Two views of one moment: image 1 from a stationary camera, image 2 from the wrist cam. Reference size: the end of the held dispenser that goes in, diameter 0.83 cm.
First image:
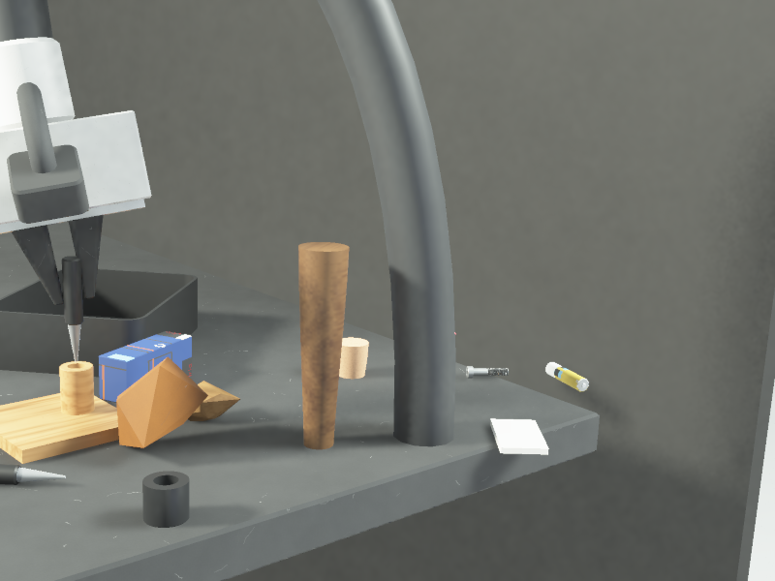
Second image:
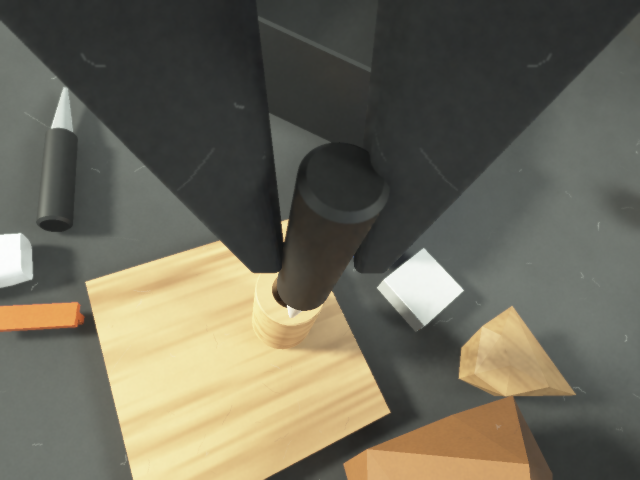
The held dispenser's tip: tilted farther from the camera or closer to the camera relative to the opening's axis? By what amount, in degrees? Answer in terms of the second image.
Farther, 4°
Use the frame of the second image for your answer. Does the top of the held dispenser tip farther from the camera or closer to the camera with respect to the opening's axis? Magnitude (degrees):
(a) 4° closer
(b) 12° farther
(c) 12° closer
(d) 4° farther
a
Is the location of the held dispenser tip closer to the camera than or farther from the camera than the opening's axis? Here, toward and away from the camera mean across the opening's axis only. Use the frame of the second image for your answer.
Closer
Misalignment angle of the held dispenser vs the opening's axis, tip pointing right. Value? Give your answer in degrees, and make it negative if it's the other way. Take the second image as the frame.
0
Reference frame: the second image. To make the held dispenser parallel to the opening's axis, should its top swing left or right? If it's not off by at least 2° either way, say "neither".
neither
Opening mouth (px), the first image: (76, 365)
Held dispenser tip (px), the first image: (76, 362)
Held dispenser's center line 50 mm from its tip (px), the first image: (72, 286)
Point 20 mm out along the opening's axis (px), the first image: (75, 336)
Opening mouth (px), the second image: (291, 289)
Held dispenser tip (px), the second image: (291, 315)
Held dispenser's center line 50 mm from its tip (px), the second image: (321, 240)
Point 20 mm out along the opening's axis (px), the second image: (300, 261)
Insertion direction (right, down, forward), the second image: [-0.17, 0.46, 0.87]
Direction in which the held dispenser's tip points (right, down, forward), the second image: [-0.15, 0.40, 0.90]
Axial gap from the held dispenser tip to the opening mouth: 5.5 mm
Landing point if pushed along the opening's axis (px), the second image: (289, 321)
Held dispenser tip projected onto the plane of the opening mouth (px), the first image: (76, 370)
